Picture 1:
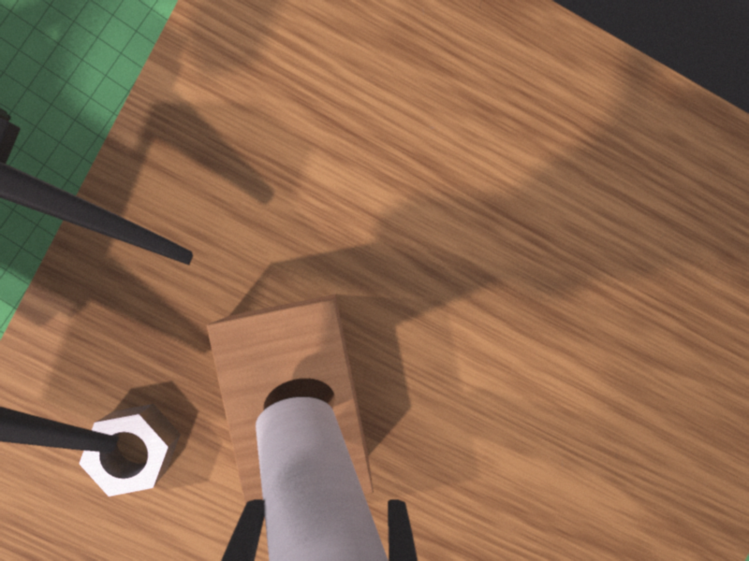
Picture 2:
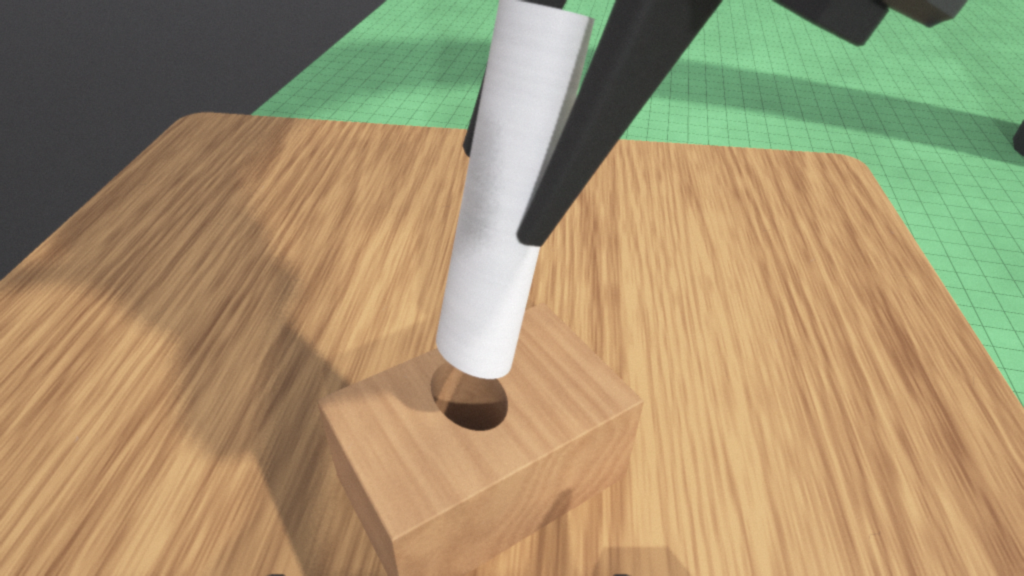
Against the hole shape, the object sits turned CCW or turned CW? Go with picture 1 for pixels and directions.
CW
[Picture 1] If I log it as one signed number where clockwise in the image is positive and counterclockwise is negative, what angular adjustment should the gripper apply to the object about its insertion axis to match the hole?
-11°
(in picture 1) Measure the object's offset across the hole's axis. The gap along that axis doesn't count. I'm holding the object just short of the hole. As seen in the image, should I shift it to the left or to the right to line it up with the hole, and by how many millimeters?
To the left, 0.7 mm
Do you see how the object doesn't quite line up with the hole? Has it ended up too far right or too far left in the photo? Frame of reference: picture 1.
It's ended up too far right.
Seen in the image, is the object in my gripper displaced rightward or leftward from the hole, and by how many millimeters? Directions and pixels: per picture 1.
Rightward, 0.7 mm
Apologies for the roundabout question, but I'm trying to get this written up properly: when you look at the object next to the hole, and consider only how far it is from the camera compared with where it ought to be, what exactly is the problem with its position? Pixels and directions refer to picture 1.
It's too far from the camera
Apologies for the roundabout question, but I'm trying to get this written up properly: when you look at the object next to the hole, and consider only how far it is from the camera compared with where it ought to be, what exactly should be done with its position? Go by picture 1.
Move it closer to the camera
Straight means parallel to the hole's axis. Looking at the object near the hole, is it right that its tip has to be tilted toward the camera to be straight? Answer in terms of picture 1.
No
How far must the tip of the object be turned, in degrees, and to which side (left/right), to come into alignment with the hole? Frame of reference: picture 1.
17 degrees, right
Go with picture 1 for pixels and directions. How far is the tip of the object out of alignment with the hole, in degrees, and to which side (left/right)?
17 degrees, left
